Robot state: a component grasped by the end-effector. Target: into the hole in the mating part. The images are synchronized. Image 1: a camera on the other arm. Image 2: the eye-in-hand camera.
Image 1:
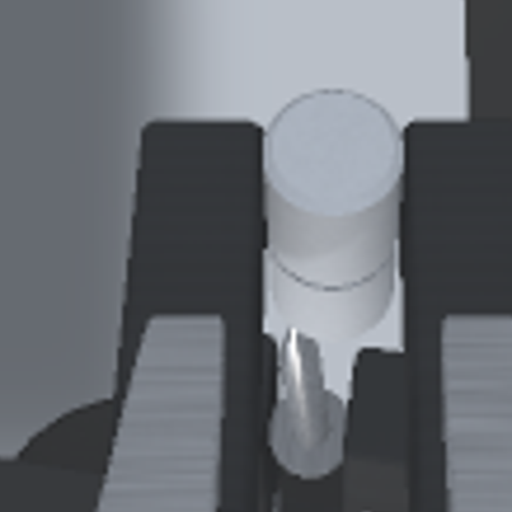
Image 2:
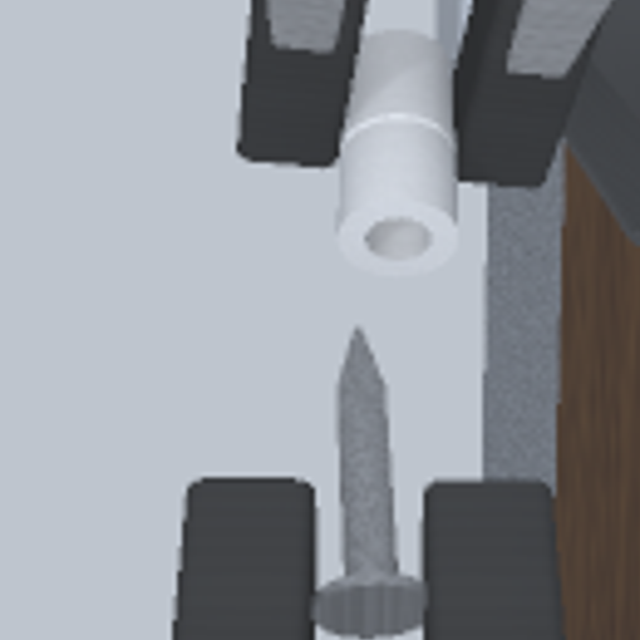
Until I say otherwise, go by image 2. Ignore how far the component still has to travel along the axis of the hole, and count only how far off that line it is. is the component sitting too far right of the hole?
no

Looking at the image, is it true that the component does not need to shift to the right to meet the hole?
No

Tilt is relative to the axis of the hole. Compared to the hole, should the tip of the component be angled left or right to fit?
Right.

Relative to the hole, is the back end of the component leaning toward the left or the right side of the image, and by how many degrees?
Toward the right side, 3 degrees

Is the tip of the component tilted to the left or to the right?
The tip is tilted to the left.
